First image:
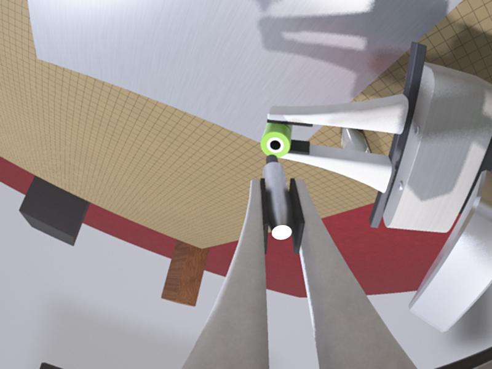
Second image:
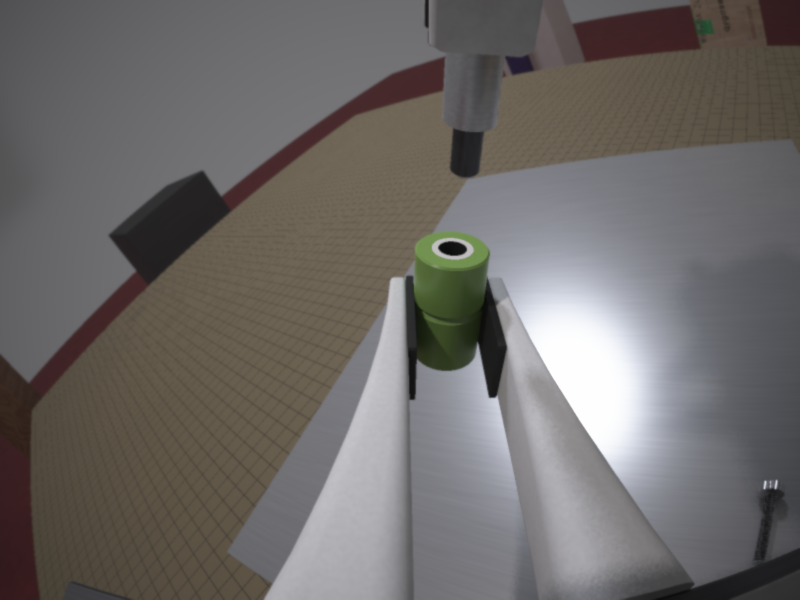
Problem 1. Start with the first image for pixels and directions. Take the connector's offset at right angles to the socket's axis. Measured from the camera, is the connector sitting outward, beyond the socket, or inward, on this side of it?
Inward
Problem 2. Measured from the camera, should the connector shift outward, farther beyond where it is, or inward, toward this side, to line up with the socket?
Outward
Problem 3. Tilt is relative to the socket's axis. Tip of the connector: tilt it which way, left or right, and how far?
11° to the right
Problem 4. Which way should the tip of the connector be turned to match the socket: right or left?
Right
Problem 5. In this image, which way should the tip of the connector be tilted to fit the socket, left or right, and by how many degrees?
Right, 11 degrees
